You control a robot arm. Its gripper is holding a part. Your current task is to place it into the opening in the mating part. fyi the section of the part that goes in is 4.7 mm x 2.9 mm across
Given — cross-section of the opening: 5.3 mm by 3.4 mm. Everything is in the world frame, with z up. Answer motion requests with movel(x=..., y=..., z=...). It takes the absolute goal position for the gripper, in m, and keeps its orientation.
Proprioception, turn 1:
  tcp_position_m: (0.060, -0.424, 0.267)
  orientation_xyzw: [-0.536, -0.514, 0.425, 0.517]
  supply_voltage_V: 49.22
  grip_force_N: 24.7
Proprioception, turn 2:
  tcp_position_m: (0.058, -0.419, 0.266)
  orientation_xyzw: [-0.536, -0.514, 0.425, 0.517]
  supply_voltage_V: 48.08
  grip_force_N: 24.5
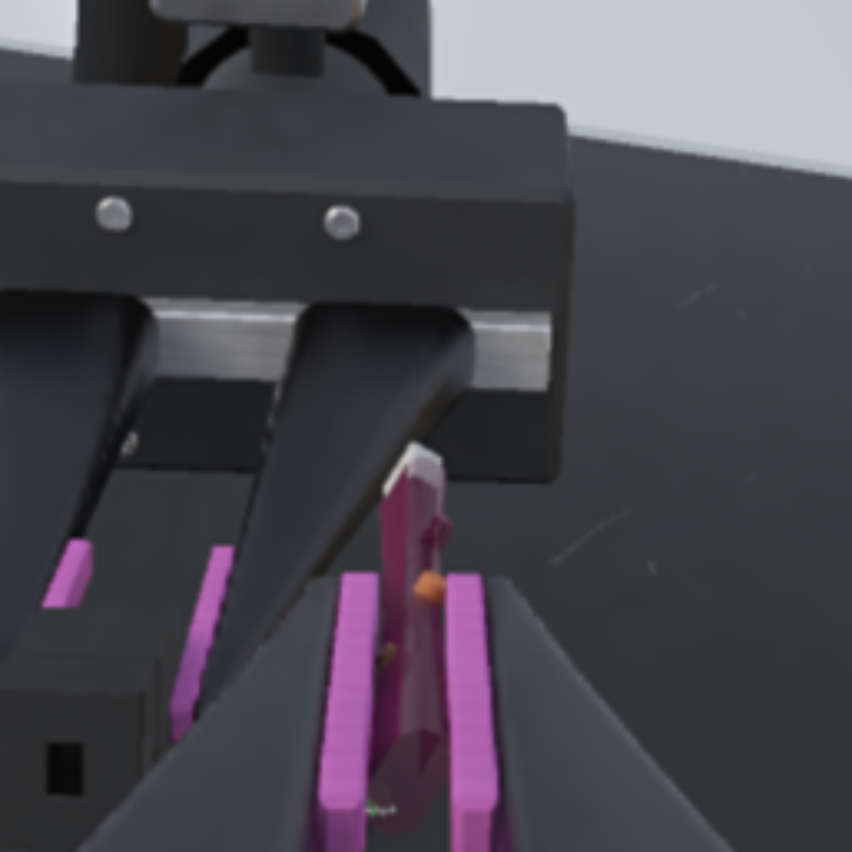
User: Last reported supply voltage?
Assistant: 48.08 V

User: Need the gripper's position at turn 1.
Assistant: (0.060, -0.424, 0.267)
